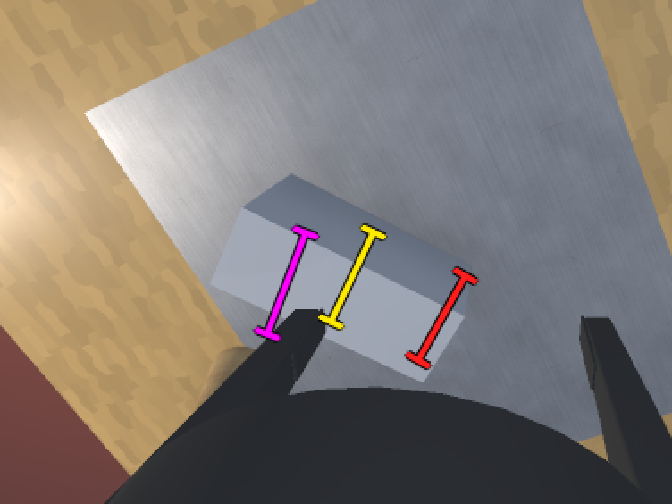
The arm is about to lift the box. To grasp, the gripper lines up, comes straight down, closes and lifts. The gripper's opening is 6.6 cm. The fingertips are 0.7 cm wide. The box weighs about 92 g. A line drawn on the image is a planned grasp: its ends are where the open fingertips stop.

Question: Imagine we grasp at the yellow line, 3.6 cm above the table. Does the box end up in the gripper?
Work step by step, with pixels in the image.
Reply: Open fingertips: (330, 321) and (373, 232)
Way in: clear.
The fingers overlap it by 2.1 cm from their tips.
Width at the pads: 5.0 cm
Once gripped, the pads press on it head-on.
Weight: about 92 g
Center of mass: (354, 273), 0.1 cm horizontally from the middle of where it's gripped
The pads can hold that.
Answer: Yes
